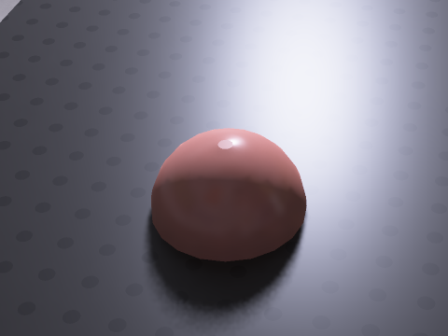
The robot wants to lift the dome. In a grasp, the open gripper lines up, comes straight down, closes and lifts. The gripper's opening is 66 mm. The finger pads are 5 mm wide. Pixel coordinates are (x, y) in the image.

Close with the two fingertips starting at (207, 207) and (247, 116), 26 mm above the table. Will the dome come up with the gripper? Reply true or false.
false
